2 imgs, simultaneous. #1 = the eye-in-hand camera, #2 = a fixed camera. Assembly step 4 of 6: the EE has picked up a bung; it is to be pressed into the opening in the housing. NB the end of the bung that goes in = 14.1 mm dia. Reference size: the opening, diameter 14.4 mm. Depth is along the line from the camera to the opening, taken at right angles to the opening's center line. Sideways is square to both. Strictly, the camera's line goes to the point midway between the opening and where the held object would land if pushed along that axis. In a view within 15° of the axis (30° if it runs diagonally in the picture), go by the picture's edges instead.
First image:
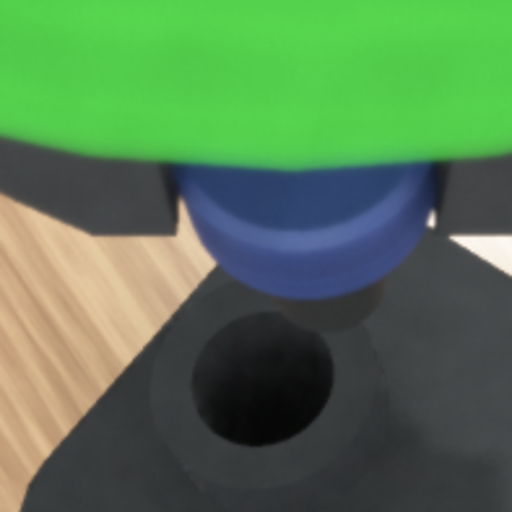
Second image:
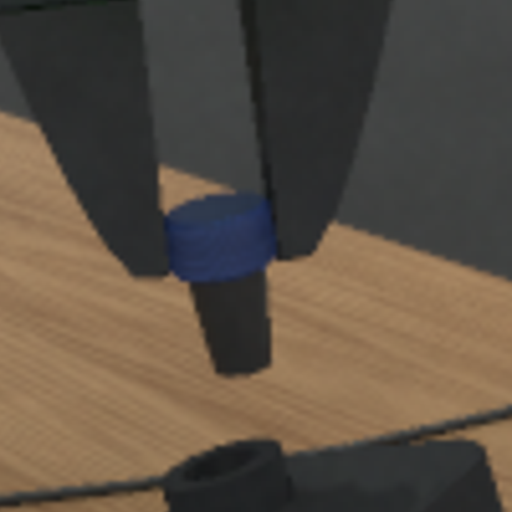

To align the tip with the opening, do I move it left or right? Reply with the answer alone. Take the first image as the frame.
left
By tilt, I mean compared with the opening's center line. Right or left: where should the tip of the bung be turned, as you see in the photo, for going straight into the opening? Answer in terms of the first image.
right
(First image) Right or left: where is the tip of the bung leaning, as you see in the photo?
left
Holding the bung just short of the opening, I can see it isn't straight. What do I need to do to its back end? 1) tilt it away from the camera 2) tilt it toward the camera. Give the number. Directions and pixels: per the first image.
1
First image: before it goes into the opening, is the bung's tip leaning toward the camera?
no
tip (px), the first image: (327, 276)
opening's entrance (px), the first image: (262, 377)
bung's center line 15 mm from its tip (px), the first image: (315, 208)
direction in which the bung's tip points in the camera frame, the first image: [0.07, 0.41, 0.91]
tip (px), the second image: (243, 366)
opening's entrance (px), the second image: (220, 463)
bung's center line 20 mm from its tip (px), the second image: (224, 262)
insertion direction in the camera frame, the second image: [0.28, 0.95, 0.12]
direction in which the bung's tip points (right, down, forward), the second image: [0.16, 0.97, 0.20]
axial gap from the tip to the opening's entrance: 15.1 mm
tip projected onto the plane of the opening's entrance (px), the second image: (267, 443)
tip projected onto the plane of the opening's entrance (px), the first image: (354, 345)
